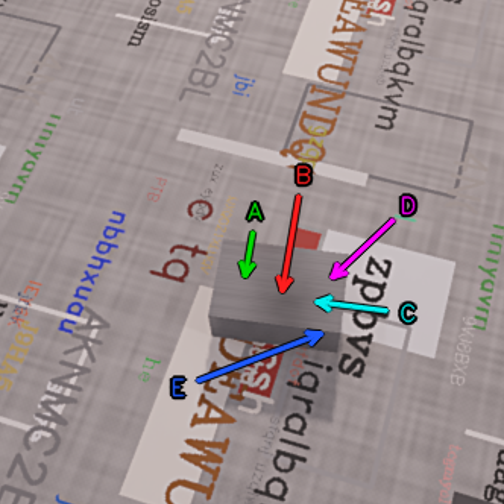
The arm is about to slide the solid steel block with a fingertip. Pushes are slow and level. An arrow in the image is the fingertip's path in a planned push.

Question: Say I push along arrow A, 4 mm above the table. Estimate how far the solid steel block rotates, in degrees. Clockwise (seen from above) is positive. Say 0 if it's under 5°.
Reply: -18
